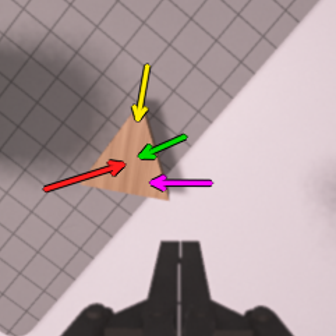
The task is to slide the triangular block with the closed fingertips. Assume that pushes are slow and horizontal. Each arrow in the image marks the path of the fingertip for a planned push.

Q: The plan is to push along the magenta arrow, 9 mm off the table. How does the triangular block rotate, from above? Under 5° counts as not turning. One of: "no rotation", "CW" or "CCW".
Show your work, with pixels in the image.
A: The push goes from [210, 183] to [152, 182].
In the image, it goes mostly left.
The center of mass is at [131, 160].
The push's line passes below the center of mass.
Pushing left, below the center of mass, turns it clockwise.
Answer: CW
